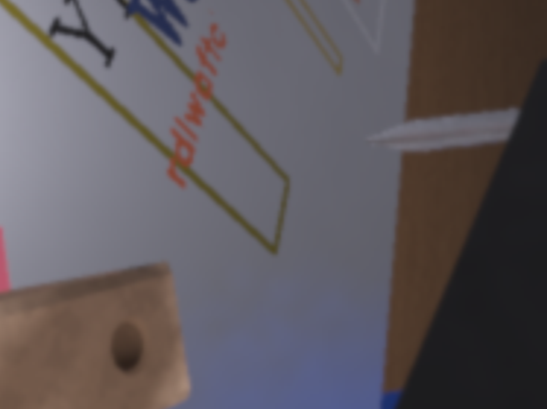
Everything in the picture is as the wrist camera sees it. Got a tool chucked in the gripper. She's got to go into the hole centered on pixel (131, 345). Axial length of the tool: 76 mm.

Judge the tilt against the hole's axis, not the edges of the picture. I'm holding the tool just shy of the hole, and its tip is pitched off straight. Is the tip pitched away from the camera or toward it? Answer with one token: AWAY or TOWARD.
TOWARD
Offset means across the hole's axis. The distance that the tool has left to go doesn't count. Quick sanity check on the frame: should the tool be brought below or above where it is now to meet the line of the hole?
Below
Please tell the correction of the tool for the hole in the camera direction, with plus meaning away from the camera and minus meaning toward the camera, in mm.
-27 mm
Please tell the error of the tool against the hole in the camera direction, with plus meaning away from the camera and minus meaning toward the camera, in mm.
+27 mm
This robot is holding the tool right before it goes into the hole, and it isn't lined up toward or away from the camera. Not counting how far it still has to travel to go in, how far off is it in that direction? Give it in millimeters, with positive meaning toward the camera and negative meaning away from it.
-27 mm
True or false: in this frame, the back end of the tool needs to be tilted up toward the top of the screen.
True
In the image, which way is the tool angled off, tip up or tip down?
Tip up
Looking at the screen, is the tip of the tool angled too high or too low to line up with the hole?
Too high
